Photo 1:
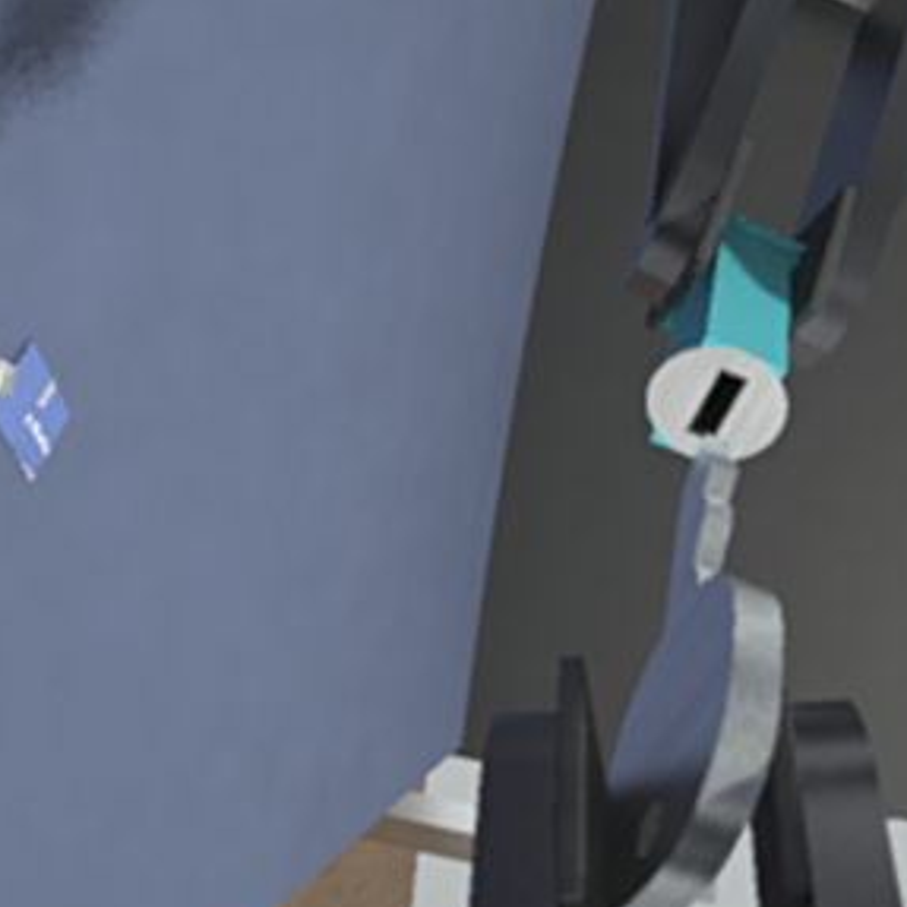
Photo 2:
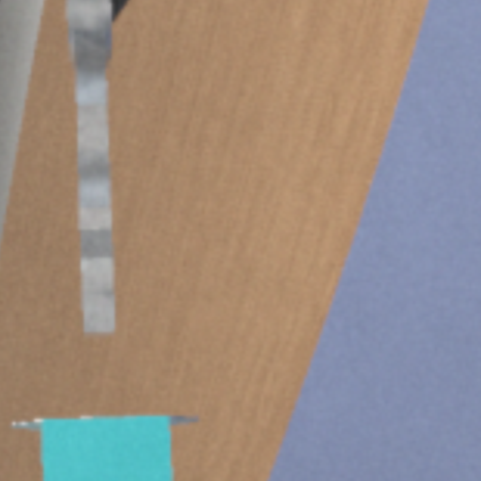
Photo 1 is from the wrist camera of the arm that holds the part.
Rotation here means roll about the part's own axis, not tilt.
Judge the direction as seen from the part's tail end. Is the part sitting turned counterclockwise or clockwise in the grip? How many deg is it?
clockwise, 24°

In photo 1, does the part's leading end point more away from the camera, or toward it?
away
